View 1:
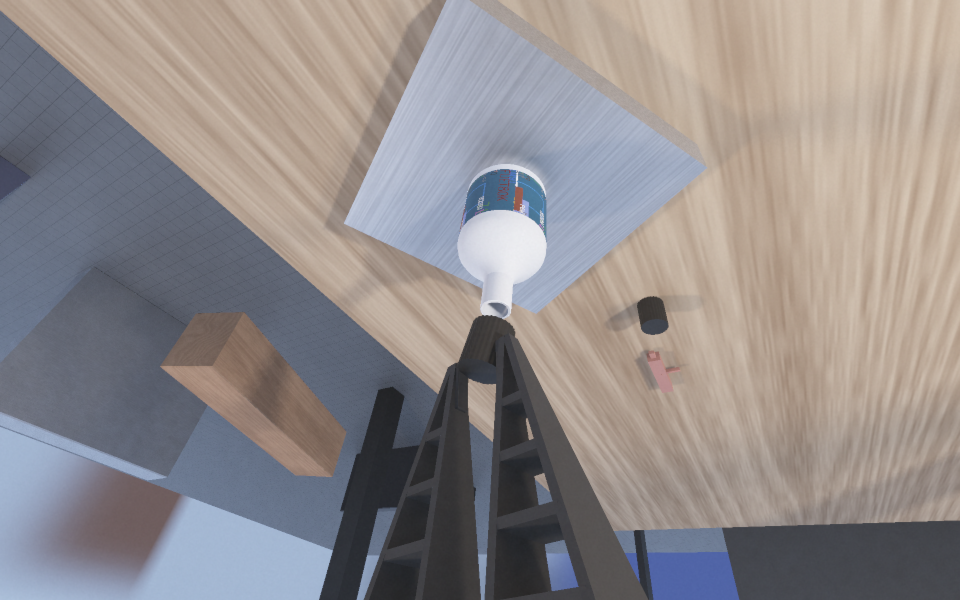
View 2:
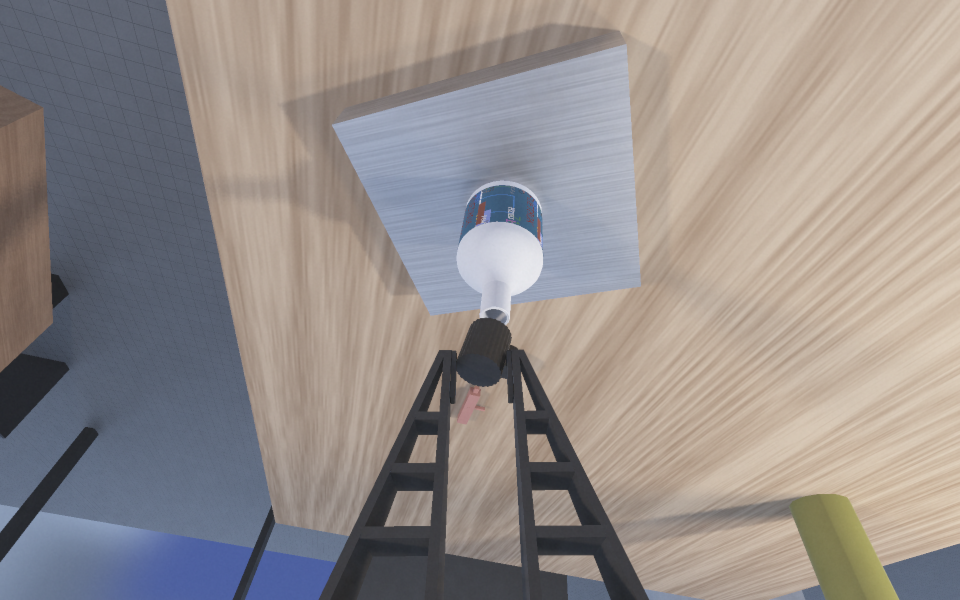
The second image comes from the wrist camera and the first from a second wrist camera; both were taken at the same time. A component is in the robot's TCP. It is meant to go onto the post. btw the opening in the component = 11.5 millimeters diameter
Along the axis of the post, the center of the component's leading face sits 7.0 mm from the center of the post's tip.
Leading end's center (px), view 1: (493, 328)
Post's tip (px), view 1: (495, 310)
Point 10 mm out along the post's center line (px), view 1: (493, 333)
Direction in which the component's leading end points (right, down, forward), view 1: [0.28, -0.74, 0.61]
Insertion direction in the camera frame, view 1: [0.10, -0.74, 0.67]
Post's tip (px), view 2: (494, 317)
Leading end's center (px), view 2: (490, 334)
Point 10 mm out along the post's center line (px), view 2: (492, 338)
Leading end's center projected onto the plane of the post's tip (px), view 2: (491, 319)
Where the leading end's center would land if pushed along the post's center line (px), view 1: (495, 313)
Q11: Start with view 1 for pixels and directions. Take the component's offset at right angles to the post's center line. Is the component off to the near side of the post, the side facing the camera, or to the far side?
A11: far
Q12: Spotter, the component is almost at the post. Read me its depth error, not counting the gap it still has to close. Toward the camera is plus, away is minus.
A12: -1.5 mm
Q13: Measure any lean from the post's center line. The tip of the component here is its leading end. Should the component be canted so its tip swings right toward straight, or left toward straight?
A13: Left
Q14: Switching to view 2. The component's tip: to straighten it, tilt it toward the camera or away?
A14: Toward, by 5°.
